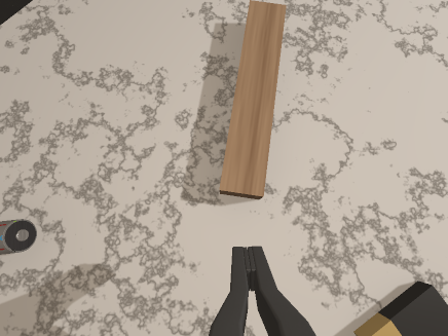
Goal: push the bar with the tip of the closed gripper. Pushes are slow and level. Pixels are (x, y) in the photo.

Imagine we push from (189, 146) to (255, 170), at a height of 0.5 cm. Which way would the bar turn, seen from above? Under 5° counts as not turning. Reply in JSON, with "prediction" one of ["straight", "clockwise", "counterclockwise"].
{"prediction": "counterclockwise"}
